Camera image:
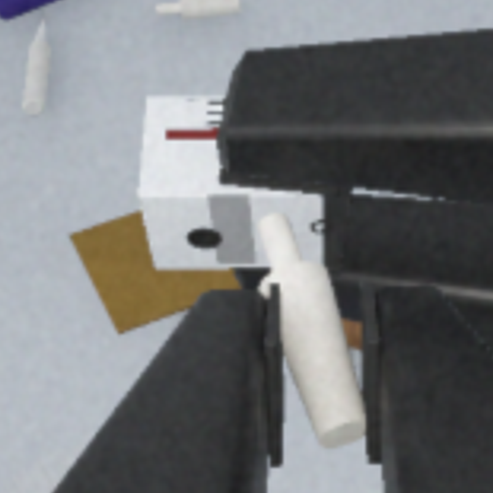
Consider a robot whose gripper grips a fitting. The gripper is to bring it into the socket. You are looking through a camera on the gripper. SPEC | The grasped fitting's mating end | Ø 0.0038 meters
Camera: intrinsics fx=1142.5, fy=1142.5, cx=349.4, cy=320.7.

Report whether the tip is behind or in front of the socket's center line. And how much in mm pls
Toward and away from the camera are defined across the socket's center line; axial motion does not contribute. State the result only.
In front, 6.9 mm
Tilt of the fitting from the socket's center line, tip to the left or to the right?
Left
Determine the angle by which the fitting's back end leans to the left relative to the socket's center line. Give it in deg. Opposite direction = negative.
-16
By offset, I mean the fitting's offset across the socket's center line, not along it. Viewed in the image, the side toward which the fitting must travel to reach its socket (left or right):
Left
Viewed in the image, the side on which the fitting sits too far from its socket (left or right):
Right
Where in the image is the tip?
[273, 222]
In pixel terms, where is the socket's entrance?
[204, 238]
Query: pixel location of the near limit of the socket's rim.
[204, 228]
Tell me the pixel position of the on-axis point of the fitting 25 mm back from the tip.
[333, 403]
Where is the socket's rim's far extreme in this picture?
[204, 248]
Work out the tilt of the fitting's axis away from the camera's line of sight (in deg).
56 degrees
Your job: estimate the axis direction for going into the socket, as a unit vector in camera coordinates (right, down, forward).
[-0.03, -0.84, 0.54]
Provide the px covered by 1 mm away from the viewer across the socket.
4.8
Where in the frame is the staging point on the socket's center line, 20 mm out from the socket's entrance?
[197, 377]
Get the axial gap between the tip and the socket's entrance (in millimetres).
2.4 mm
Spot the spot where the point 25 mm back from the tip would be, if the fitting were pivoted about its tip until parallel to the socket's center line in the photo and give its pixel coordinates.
[272, 407]
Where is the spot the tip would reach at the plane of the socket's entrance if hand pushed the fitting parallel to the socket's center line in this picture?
[273, 206]
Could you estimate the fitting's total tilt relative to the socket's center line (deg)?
16 degrees
